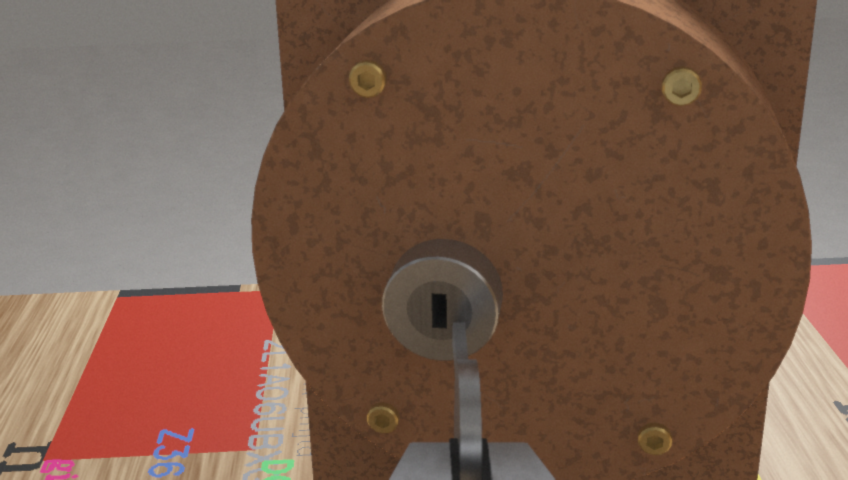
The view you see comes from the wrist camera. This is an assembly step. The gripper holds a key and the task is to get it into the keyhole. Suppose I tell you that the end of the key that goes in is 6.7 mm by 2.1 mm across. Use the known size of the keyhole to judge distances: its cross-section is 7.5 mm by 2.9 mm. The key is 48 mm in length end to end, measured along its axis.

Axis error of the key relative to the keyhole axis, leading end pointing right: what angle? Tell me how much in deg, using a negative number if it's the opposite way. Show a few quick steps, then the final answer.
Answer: Leading end at (458, 330)
30 mm back along its center line: (465, 416)
If it were straight, that would be at (432, 418)
The difference has a component of 30.2 px right
At about 6.1 px/mm, that's 30.2 / 6.1 = 5.0 mm
Its tail end leans asin(5.0 / 30) = 10° that way, so its leading end points left
Answer: -10
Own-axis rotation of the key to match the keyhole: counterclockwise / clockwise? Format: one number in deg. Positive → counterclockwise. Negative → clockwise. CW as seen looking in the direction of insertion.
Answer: 1
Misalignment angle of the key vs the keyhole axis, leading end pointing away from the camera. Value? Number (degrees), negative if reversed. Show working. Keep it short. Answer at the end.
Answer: Leading end at (458, 330)
30 mm back along its center line: (465, 416)
If it were straight, that would be at (432, 418)
The difference has a component of 10.2 px closer to the camera
At about 5.07 px/mm, that's 10.2 / 5.07 = 2.0 mm
Its tail end leans asin(2.0 / 30) = 4° that way, so its leading end points farther from the camera
Answer: 4
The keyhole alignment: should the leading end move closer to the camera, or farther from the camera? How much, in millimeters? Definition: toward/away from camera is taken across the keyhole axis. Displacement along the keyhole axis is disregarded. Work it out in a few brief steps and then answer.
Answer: Leading end at (458, 330), keyhole at (439, 310)
Gap along the axis ≈ 1.4 mm
Pushed straight in, it lands at (459, 327)
Its miss has a component of 9.6 px farther from the camera
Scale that way ≈ 4.57 px/mm
Offset = 9.6 / 4.57 = 2.1 mm
Answer: 2.1 mm closer
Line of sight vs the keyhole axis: 29°
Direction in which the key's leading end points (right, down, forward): [0.00, -0.39, 0.92]
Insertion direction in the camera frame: [0.17, -0.40, 0.90]
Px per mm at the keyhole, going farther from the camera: 4.6
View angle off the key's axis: 28°
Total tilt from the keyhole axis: 10°
